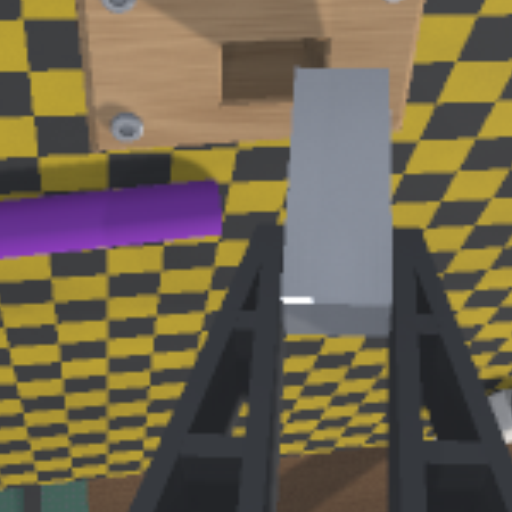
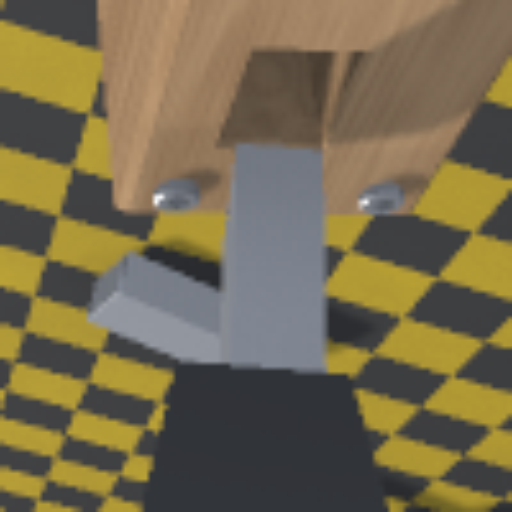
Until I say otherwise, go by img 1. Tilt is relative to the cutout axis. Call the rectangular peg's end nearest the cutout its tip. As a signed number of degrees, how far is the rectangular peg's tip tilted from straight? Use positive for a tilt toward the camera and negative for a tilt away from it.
+5°
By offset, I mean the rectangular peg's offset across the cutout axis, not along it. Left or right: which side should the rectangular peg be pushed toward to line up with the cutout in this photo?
left
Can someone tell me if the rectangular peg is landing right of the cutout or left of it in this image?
It's landing right of it.
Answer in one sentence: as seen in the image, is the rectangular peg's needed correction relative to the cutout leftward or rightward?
Its needed correction is leftward.
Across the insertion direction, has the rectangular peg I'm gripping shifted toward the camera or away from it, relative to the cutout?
It has shifted away from the camera.
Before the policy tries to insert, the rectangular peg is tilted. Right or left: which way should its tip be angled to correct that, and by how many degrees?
Left, 15 degrees
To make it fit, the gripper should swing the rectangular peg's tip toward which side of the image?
Left
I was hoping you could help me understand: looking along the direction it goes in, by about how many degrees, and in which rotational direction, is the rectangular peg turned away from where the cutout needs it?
6° counterclockwise
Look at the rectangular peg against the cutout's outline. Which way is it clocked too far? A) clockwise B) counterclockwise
B
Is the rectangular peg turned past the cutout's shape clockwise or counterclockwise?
counterclockwise
